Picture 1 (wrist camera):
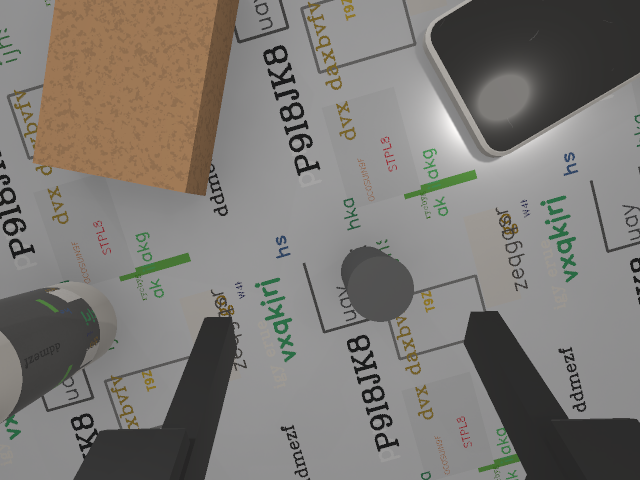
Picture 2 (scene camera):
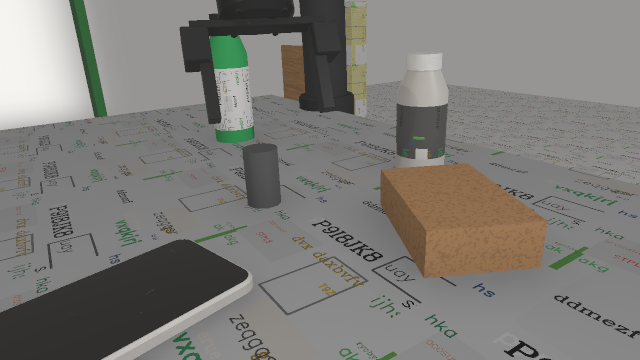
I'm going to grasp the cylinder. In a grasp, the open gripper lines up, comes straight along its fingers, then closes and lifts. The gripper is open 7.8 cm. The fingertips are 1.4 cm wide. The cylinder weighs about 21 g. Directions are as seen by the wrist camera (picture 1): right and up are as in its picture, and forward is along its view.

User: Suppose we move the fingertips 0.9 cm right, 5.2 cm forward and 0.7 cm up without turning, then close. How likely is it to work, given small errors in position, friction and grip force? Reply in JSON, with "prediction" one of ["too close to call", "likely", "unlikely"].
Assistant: {"prediction": "likely"}
